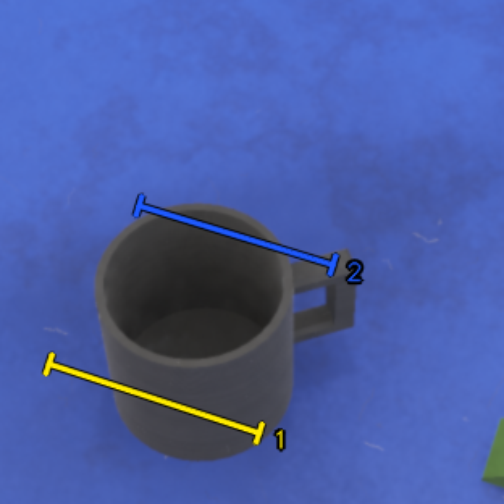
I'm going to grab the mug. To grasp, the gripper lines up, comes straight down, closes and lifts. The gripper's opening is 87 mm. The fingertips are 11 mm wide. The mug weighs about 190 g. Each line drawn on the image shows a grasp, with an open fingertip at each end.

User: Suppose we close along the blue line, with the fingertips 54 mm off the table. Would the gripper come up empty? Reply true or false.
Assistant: true
